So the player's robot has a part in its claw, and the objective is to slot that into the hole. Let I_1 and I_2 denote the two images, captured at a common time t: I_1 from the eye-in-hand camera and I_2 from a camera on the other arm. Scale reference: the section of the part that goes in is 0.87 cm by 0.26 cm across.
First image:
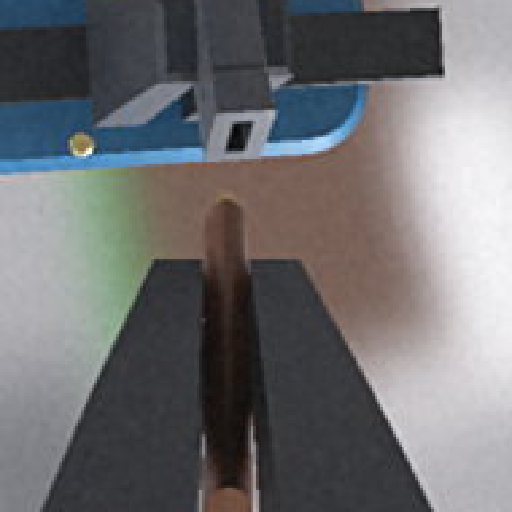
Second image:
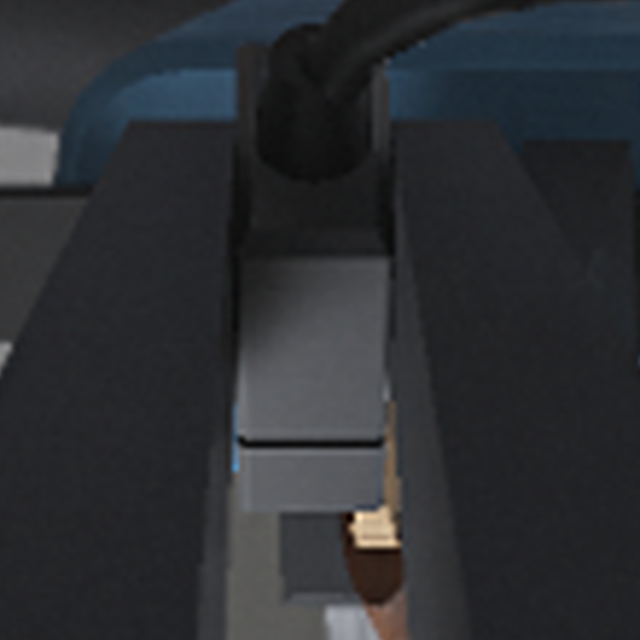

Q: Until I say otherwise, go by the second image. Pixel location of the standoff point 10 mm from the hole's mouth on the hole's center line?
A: (308, 498)
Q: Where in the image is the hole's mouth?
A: (309, 403)
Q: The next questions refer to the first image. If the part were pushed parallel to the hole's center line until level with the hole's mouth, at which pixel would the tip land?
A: (213, 124)
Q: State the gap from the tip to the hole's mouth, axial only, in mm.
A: 12 mm
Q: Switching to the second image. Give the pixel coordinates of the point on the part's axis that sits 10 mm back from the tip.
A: (391, 500)
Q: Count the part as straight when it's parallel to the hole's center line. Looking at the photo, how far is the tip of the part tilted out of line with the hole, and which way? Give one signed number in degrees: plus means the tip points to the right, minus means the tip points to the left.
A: -8°
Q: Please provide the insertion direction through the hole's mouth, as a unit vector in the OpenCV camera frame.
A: [0.00, -0.76, -0.65]
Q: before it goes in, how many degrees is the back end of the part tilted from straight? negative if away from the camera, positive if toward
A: -14°
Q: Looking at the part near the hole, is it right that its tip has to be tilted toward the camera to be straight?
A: No
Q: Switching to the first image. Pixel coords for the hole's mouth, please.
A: (238, 137)
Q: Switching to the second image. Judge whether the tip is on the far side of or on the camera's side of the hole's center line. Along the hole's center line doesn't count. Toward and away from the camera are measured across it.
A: far side
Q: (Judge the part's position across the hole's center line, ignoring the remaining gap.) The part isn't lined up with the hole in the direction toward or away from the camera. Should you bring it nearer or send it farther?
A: Nearer
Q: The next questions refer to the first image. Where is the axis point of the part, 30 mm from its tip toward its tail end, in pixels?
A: (227, 426)
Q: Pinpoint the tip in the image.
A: (225, 205)
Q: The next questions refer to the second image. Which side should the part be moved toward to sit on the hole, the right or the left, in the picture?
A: left
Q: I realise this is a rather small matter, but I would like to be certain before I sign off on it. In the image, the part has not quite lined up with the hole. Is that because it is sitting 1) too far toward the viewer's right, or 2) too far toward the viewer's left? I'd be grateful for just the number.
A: 1
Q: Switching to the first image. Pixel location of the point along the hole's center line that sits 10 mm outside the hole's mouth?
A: (249, 204)
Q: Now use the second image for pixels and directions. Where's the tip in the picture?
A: (372, 450)
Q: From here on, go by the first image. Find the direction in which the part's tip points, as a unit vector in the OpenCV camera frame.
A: [0.00, -0.73, 0.69]
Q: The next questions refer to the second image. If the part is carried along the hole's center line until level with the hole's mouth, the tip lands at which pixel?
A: (377, 339)
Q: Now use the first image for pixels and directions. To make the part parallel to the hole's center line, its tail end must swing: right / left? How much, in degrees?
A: right, 6°
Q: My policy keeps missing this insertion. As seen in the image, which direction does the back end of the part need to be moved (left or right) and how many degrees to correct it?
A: Right, 6 degrees
